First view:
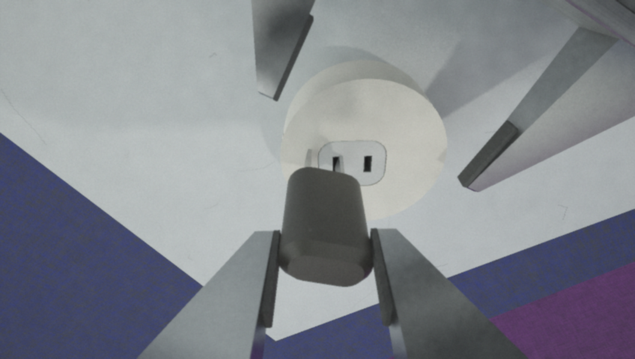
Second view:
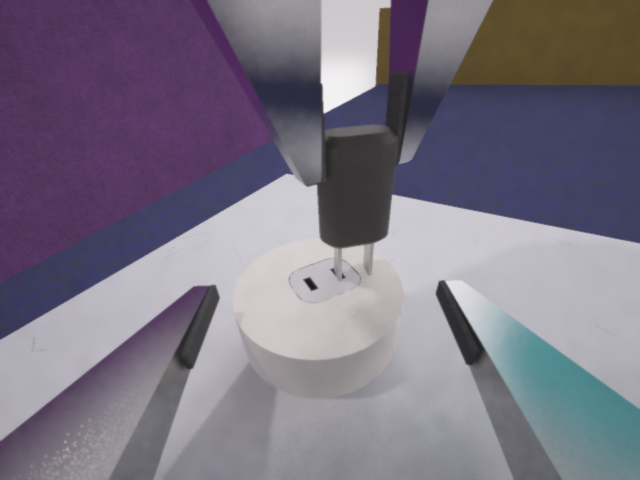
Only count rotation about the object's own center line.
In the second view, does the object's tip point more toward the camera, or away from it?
Away
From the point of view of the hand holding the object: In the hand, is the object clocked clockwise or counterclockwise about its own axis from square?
Clockwise
